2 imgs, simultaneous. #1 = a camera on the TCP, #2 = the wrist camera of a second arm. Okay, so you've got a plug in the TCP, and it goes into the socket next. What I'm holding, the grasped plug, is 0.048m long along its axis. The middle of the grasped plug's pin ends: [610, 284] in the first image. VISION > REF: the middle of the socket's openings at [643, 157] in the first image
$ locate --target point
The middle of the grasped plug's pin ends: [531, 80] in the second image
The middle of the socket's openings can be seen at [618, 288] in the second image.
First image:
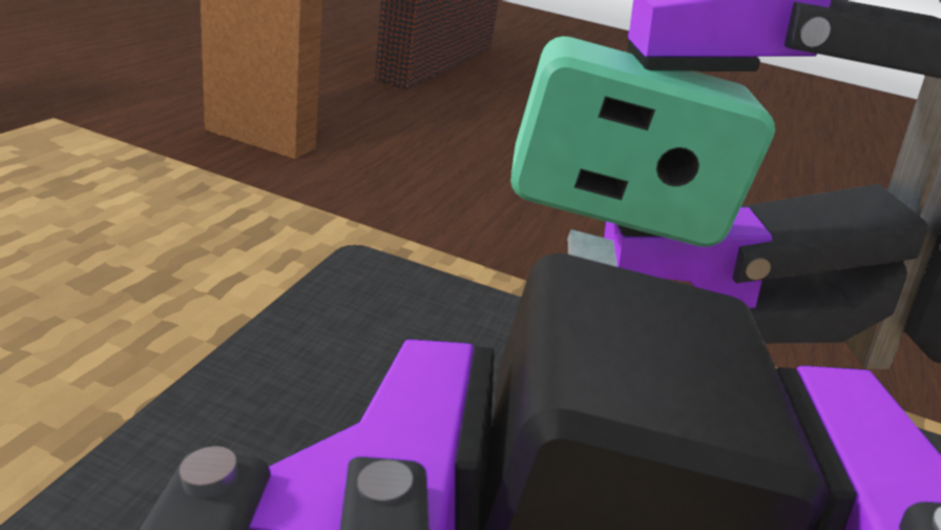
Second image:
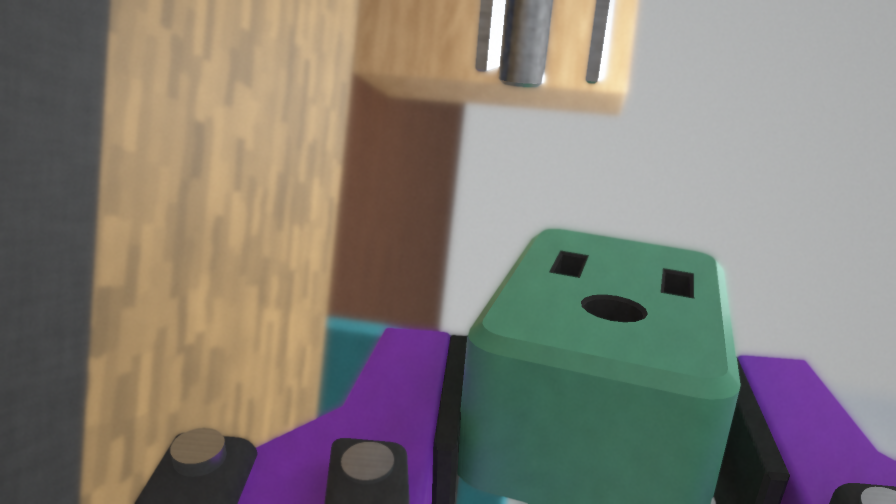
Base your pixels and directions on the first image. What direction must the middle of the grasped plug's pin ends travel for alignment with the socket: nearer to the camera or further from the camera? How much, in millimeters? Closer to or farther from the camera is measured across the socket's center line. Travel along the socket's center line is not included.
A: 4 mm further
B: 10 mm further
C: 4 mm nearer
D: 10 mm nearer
D
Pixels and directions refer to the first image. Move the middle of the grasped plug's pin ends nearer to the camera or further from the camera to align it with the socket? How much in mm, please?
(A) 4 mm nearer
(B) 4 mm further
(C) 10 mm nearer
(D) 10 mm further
C
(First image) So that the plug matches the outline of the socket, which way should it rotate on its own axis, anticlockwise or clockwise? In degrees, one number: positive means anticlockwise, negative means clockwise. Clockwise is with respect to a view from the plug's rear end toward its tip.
-1
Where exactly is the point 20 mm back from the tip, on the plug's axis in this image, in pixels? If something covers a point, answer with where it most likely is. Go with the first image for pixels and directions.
[621, 363]
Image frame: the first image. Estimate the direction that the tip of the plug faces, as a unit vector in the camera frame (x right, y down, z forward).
[0.10, -0.47, 0.88]
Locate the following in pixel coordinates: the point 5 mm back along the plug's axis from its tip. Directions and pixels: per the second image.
[536, 33]
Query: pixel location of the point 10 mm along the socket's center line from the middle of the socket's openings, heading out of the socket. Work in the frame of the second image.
[633, 202]
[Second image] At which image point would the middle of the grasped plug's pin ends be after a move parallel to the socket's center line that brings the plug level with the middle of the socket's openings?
[511, 260]
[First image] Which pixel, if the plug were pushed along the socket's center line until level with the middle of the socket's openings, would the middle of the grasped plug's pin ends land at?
[602, 223]
